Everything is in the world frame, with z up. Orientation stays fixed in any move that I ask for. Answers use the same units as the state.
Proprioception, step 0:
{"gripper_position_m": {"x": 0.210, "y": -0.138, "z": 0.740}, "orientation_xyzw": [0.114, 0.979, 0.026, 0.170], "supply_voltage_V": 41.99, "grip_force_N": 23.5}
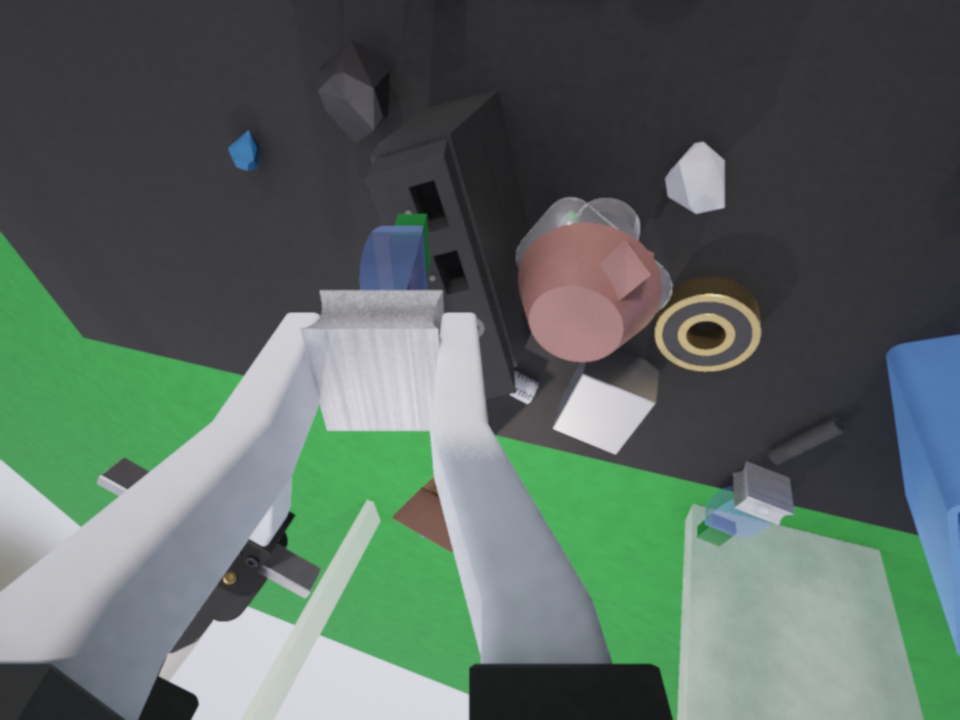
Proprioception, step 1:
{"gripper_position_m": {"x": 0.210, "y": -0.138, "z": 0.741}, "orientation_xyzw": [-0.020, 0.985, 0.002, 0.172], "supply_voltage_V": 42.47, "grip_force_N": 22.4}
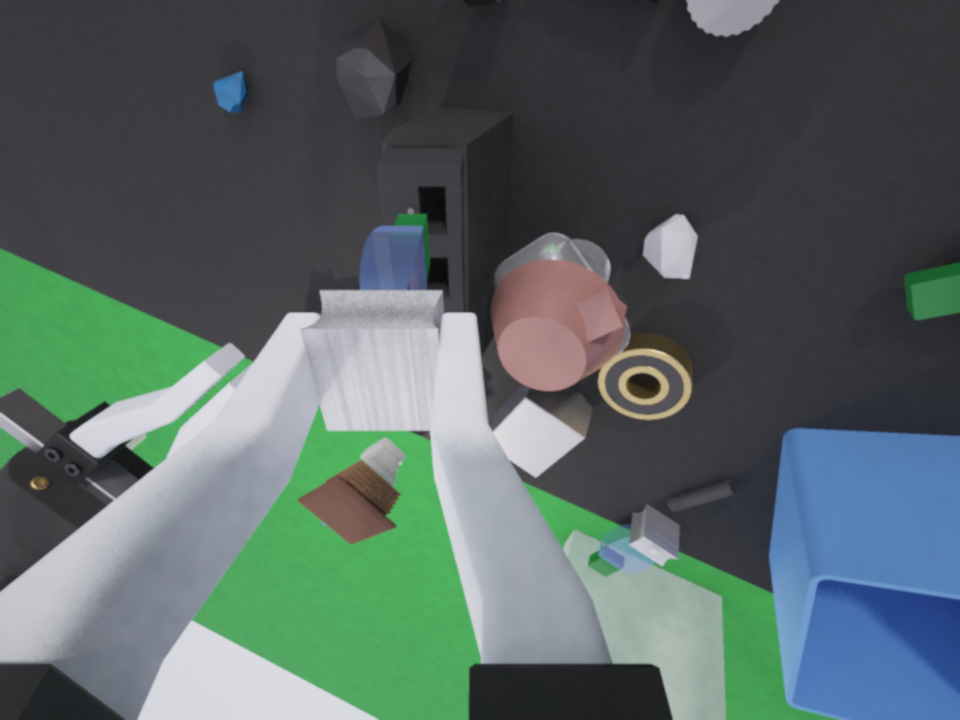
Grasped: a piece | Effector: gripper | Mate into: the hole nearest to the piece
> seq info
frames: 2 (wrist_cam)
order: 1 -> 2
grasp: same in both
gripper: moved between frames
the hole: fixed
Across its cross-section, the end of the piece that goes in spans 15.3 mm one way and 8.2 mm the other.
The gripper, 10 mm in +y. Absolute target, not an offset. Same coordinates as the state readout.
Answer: {"x": 0.210, "y": -0.128, "z": 0.741}
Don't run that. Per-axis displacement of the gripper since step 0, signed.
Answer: {"x": 0.000, "y": 0.000, "z": 0.001}
